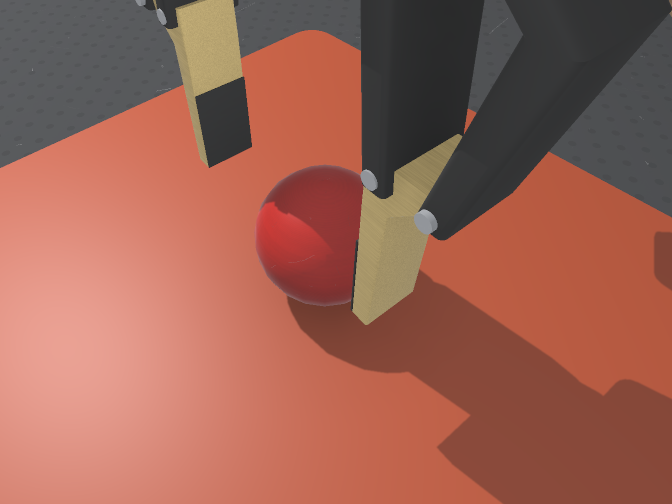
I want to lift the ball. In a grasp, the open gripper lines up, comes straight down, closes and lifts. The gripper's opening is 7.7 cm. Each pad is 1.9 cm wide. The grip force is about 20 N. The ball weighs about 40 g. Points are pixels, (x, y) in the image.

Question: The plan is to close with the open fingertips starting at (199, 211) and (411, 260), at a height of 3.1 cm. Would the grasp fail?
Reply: No.
